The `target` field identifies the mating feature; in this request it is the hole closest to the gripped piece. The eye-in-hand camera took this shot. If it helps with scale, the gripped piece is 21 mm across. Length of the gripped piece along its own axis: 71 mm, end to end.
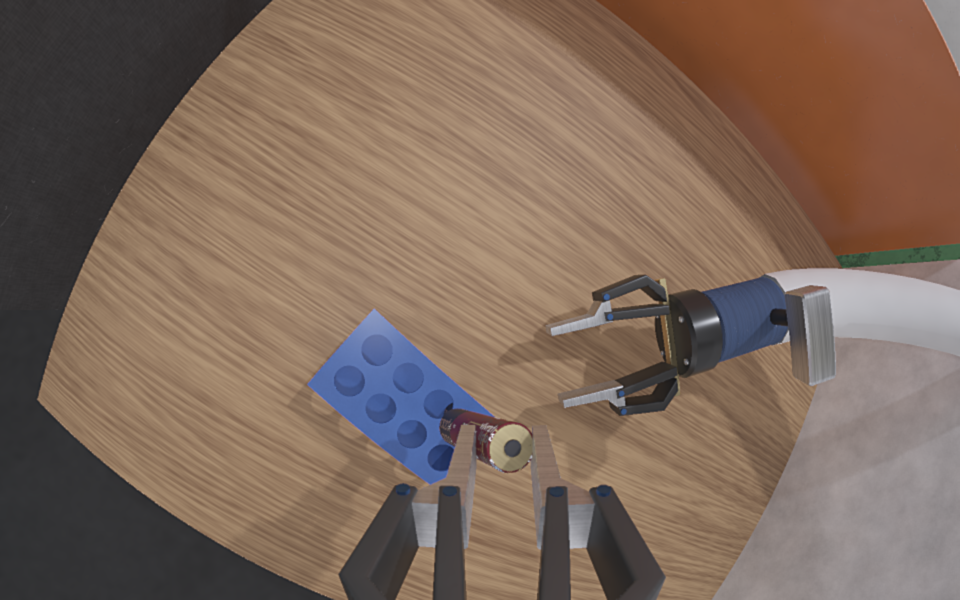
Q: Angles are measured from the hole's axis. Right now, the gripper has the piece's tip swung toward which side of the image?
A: Left
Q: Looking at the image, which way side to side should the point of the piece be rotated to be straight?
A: Right
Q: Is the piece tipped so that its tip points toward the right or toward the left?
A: Its tip points toward the left.
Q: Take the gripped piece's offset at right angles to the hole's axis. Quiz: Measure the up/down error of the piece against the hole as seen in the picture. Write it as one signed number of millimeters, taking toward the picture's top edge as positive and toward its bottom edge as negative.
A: +2.4 mm
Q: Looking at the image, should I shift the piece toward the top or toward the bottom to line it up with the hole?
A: Shift it toward the bottom of the image.
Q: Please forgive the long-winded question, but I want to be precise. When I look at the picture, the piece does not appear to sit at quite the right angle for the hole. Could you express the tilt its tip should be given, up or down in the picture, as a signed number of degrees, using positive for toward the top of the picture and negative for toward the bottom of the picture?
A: +8°
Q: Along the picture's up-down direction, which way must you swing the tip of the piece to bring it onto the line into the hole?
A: Upward
